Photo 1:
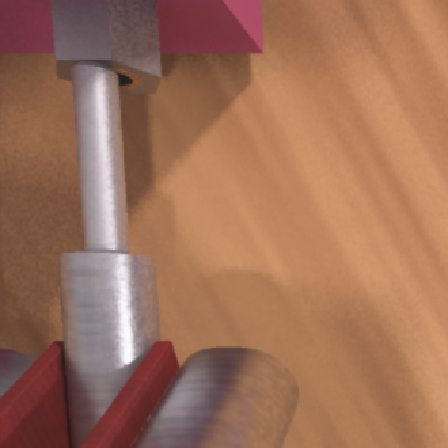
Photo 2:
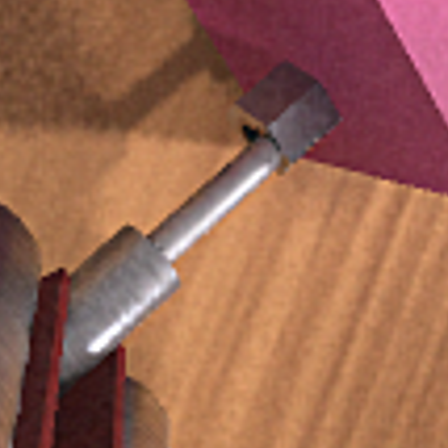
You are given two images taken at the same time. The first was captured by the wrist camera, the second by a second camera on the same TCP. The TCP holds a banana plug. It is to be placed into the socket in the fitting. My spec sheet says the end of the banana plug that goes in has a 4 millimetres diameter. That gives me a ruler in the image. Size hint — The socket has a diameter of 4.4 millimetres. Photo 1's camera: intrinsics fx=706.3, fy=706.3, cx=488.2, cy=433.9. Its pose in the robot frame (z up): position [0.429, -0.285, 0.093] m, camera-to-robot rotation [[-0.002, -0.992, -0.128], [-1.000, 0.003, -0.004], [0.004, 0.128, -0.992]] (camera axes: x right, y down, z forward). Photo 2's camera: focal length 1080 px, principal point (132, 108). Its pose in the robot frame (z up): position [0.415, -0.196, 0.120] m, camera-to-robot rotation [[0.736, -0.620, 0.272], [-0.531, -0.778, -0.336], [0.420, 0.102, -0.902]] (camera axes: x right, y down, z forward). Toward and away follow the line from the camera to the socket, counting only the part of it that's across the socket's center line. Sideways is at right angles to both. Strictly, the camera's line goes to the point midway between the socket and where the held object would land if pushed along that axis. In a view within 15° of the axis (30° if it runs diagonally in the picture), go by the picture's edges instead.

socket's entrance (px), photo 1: (109, 77)
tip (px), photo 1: (94, 66)
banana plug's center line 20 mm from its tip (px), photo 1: (109, 278)
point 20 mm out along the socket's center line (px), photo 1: (122, 279)
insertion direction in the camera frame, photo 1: [0.00, -0.99, -0.13]
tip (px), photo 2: (273, 147)
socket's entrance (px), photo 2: (257, 140)
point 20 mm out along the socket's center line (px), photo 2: (125, 258)
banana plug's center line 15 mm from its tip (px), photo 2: (173, 237)
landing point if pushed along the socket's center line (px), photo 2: (274, 146)
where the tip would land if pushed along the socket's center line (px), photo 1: (94, 65)

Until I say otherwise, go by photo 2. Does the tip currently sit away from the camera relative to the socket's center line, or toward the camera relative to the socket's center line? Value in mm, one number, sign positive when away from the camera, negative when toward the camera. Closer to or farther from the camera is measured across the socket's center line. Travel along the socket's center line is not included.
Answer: -2.8

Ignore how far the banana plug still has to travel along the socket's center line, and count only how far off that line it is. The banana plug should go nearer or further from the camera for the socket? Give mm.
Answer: Further, 2.8 mm.
